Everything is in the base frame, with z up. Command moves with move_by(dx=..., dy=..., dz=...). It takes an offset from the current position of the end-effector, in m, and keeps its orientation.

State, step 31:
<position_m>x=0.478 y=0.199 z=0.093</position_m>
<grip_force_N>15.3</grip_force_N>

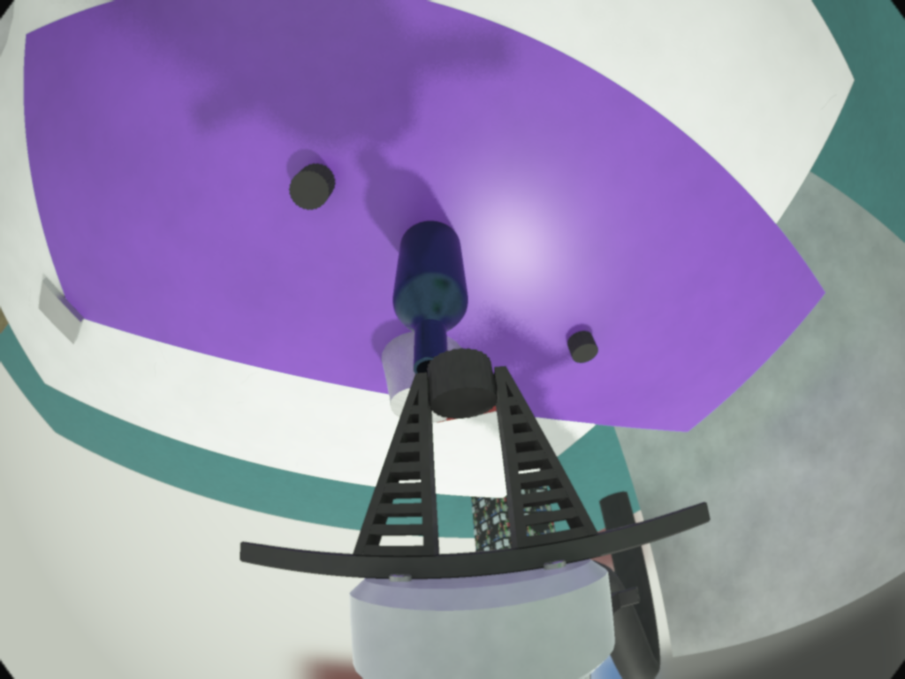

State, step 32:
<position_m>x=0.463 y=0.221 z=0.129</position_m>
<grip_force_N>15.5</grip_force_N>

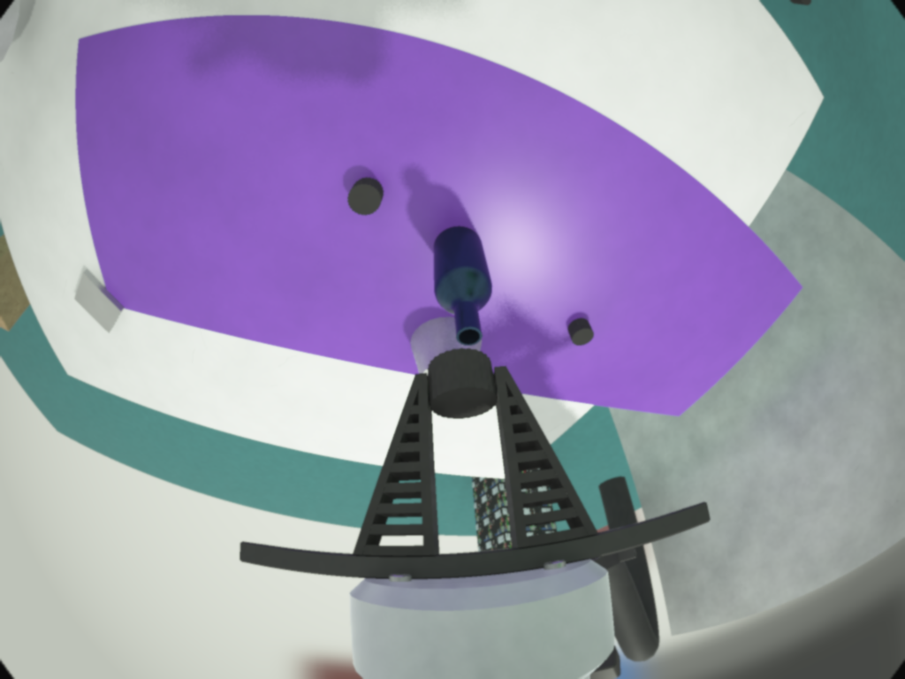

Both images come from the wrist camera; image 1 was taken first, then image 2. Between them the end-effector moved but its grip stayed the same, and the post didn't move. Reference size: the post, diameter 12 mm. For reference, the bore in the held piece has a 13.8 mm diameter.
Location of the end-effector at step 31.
x=0.478 y=0.199 z=0.093
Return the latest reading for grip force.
15.5 N
